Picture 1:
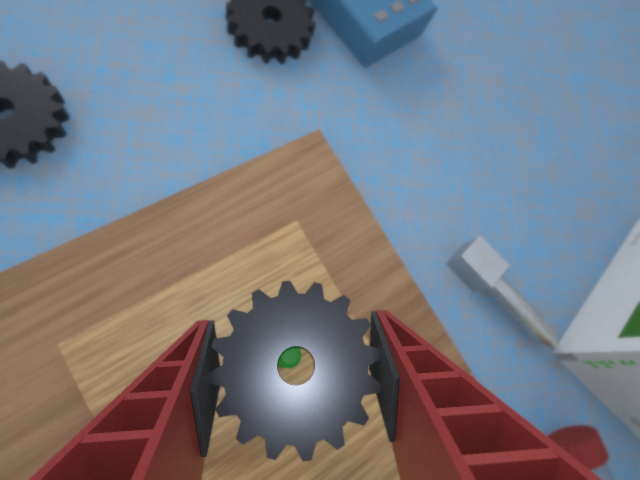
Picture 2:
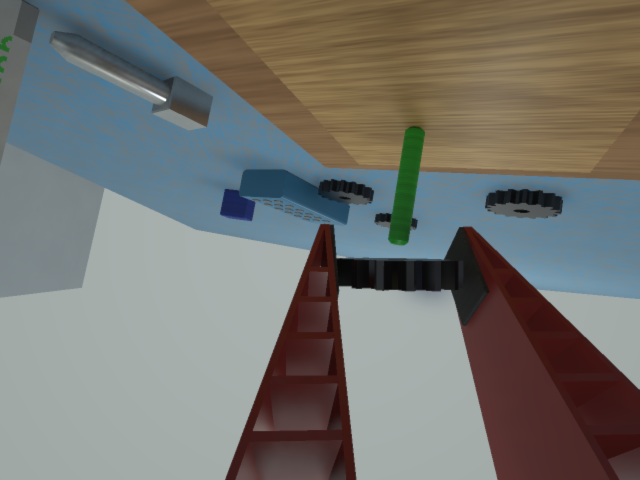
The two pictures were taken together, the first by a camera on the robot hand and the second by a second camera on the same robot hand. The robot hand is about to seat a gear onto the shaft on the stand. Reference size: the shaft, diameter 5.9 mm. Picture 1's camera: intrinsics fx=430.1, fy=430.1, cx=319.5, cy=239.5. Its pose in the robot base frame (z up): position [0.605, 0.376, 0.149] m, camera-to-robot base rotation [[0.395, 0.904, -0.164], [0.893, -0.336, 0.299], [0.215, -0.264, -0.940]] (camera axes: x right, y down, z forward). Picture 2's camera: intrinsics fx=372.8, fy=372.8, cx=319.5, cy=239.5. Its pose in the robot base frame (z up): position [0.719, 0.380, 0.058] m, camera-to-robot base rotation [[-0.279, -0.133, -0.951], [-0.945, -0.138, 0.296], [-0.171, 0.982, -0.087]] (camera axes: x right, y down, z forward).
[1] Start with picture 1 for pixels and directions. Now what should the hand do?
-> Tilt the gear's back end 9° right and 2° down in the image, pivoting on its leading end. Move the gear 0.7 mm left and 2.4 mm up in the image. Then push it straight on.
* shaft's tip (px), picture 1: (290, 355)
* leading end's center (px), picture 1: (296, 366)
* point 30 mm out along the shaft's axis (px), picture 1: (316, 353)
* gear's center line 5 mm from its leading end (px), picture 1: (296, 365)
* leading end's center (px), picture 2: (395, 259)
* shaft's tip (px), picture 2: (397, 244)
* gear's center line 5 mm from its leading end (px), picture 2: (395, 276)
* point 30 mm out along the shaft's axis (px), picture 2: (381, 348)
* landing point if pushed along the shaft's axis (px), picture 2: (398, 243)
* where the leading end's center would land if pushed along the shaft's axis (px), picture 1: (292, 366)
